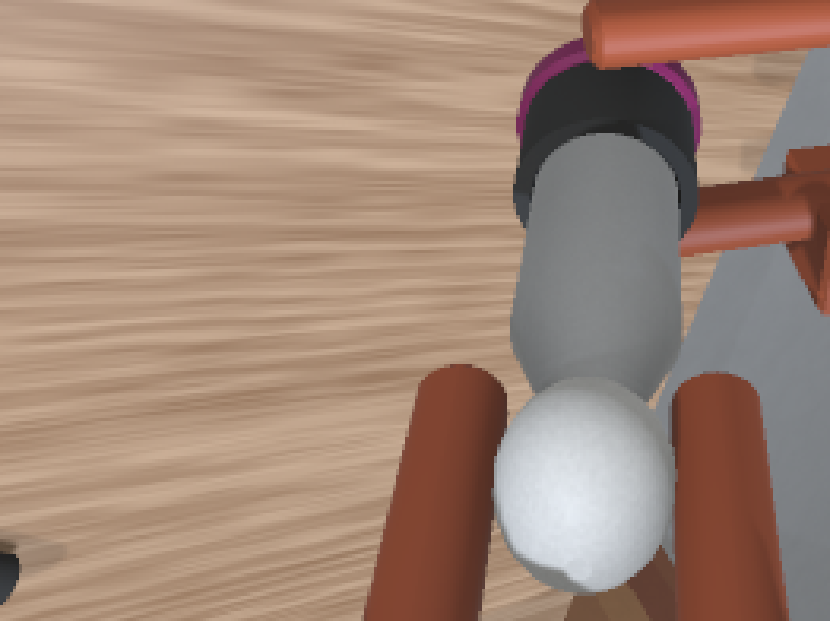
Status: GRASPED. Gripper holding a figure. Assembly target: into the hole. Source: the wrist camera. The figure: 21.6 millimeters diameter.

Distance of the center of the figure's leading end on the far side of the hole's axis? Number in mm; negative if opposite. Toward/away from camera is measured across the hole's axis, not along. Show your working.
Leading end at [606, 193], hole at [605, 197]
Gap along the axis ≈ 8.0 mm
Pushed straight in, it lands at [607, 159]
Its miss has a component of 37.3 px to the near side
Scale that way ≈ 5.17 px/mm
Offset = 37.3 / 5.17 = 7.2 mm
So: -7.2

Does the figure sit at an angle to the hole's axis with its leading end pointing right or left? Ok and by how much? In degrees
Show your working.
Leading end at [606, 193]
50 mm back along its center line: [583, 495]
If it were straight, that would be at [592, 511]
The difference has a component of 8.8 px left
At about 9.62 px/mm, that's 8.8 / 9.62 = 0.9 mm
Its rear end leans asin(0.9 / 50) = 1° that way, so its leading end points right
So: right, 1°

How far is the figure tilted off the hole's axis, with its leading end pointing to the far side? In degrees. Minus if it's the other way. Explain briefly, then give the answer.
If it were straight, the figure would be seen about 39° from end-on
It's seen about 37° from end-on
Its rear end leans 39 - 37 = 2° to the near side, so its leading end points to the far side
So: +2
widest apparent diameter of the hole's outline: 149 px
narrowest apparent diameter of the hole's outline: 121 px
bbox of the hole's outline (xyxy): [531, 134, 680, 256]
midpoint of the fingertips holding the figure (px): [589, 399]
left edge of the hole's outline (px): [531, 193]
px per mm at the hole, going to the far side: 5.1
